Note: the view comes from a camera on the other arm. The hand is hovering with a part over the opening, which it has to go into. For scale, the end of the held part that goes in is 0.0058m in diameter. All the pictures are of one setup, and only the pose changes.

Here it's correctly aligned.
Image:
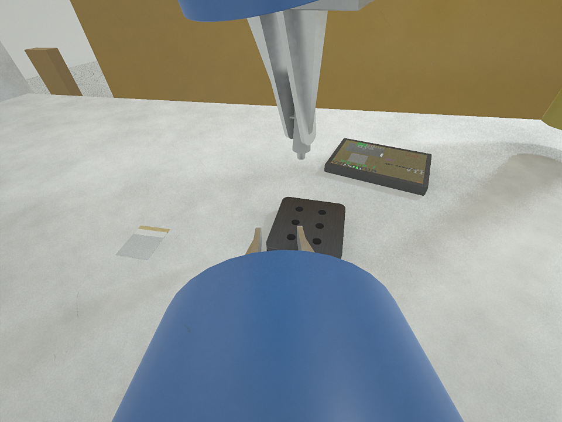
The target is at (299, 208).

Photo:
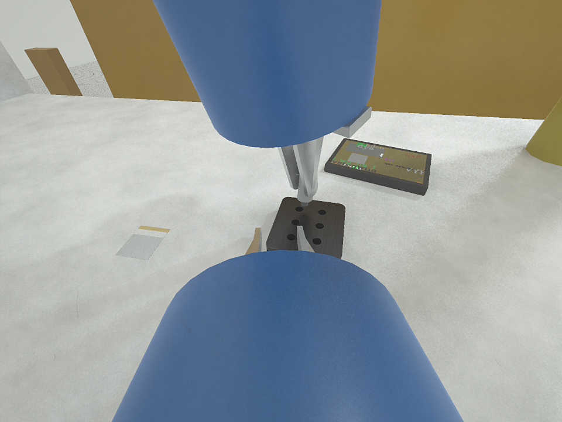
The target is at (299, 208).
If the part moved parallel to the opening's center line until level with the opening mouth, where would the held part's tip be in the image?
(304, 210)

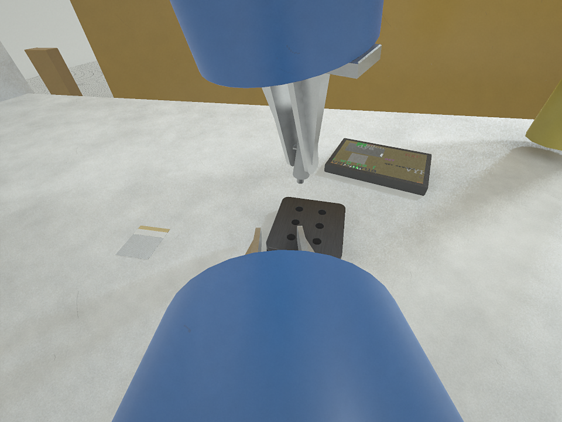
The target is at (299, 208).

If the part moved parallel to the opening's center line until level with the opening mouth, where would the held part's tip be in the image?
(299, 208)

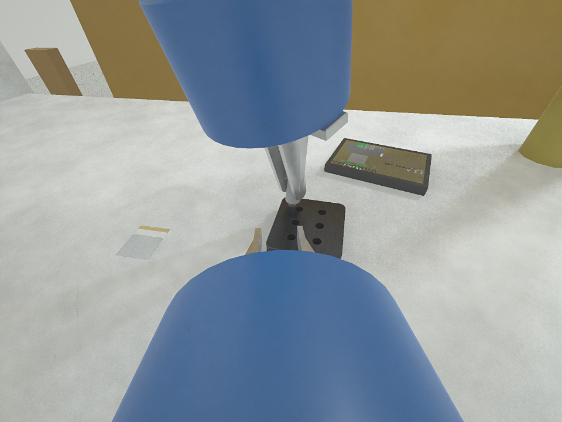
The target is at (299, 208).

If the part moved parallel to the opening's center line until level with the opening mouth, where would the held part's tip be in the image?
(292, 205)

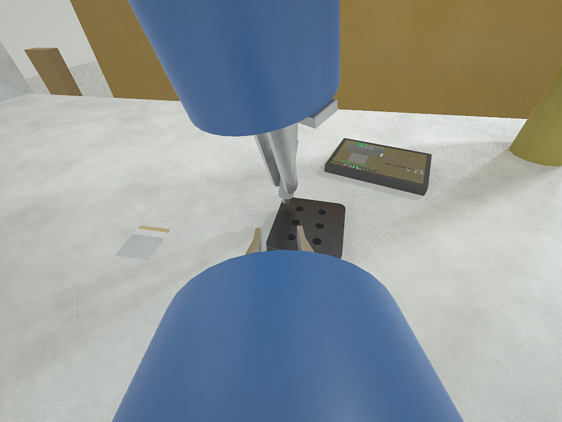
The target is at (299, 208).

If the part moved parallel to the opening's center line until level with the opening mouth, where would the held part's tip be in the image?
(285, 207)

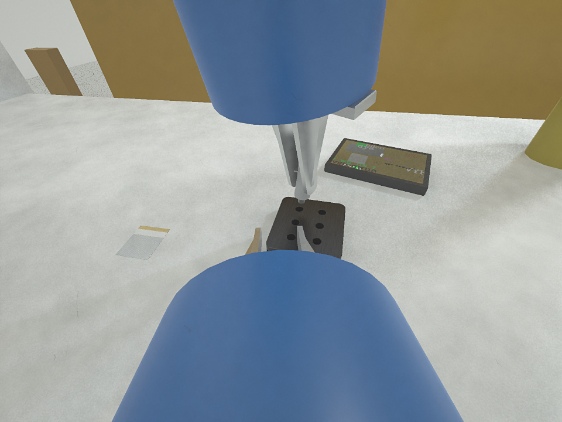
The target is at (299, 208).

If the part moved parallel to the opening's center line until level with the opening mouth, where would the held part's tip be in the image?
(300, 211)

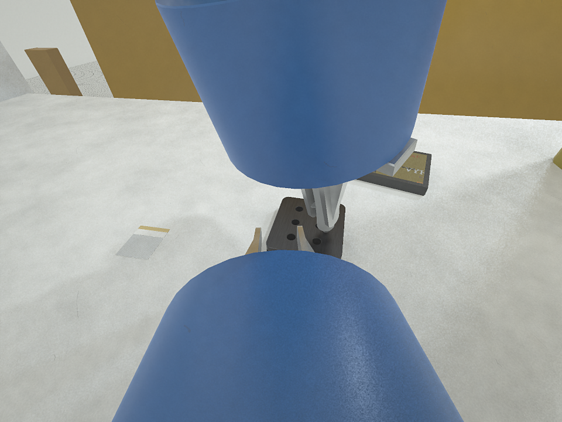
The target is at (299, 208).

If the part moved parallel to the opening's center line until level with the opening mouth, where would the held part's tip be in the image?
(325, 231)

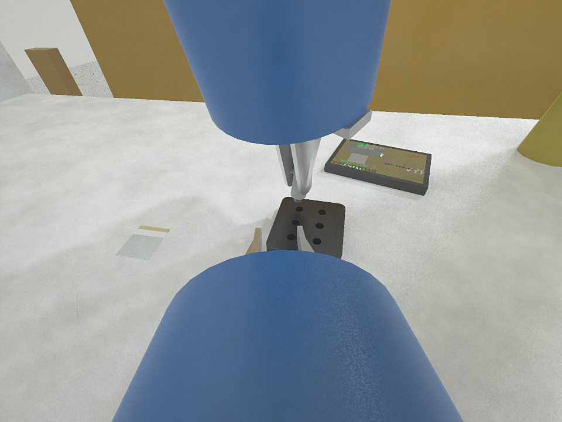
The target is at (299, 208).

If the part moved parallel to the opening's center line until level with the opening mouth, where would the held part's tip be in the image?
(297, 207)
